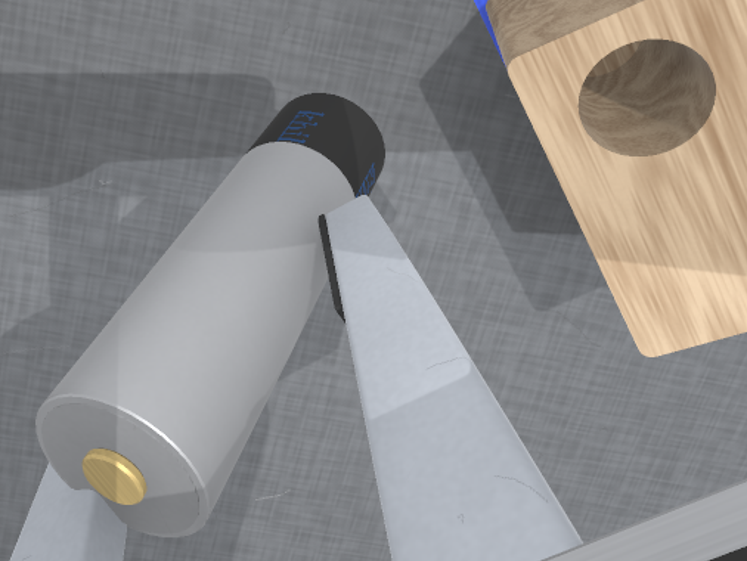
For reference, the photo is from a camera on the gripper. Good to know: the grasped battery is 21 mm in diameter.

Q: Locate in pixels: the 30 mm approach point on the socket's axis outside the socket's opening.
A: [701, 170]
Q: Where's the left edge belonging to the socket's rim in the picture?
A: [579, 114]
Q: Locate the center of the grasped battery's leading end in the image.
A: [328, 145]
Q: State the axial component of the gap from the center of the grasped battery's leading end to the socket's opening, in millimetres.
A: 20.2 mm
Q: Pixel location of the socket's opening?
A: [645, 99]
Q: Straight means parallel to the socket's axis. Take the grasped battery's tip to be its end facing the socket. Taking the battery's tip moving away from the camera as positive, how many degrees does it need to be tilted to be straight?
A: 2°
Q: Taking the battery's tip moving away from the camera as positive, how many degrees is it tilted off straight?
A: -2°
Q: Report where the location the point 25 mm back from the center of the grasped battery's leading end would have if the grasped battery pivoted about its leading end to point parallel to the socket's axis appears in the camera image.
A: [310, 213]
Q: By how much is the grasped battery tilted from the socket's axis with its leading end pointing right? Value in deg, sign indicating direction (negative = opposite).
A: +13
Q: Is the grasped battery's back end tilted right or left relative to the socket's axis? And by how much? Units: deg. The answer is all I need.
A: left, 13 degrees
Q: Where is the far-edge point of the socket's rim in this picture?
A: [654, 155]
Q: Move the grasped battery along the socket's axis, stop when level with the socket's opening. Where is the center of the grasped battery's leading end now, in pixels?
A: [338, 104]
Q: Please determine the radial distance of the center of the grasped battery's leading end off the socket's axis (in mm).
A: 57.2 mm
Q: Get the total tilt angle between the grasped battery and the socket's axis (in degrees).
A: 14 degrees
